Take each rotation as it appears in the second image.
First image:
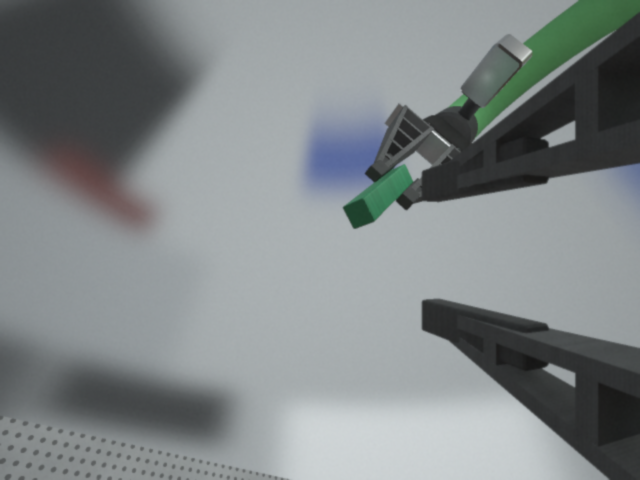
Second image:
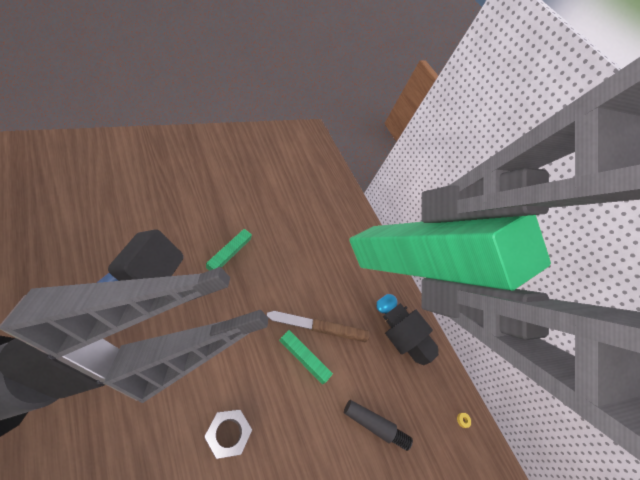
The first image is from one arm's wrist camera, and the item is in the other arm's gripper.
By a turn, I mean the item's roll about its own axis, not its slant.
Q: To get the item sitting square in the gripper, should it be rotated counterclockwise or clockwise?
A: clockwise
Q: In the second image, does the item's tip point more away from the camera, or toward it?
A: away
